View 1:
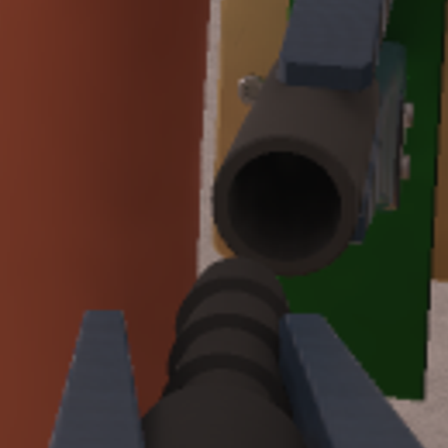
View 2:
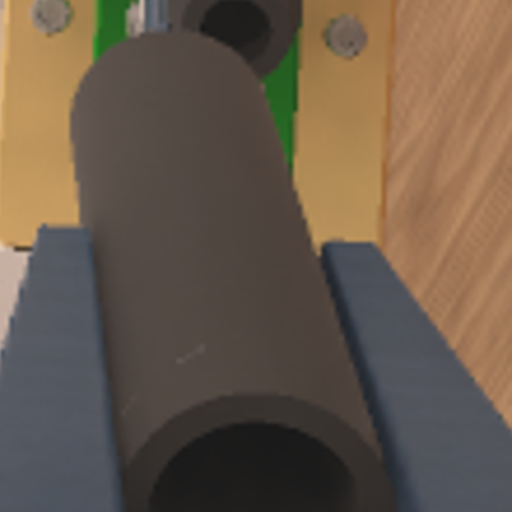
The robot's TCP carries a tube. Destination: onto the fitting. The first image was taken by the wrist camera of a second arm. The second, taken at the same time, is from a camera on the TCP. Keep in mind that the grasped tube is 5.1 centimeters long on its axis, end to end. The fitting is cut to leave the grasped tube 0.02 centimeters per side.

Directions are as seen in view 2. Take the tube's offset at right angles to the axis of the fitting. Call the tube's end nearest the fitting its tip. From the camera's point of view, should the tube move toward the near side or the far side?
Toward the near side.
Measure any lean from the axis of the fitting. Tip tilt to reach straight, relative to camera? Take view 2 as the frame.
4° away from the camera.
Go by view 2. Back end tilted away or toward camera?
away
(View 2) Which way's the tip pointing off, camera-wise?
Toward the camera.
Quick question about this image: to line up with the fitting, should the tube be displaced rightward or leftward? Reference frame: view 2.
It should be displaced rightward.
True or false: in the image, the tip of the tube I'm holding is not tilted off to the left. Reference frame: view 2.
False
